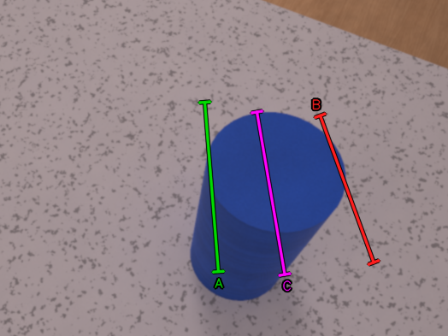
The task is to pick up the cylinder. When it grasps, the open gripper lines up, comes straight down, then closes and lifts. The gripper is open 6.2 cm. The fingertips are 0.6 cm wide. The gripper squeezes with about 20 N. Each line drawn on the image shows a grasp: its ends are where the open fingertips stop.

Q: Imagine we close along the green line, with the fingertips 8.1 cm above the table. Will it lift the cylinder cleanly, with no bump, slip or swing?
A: No
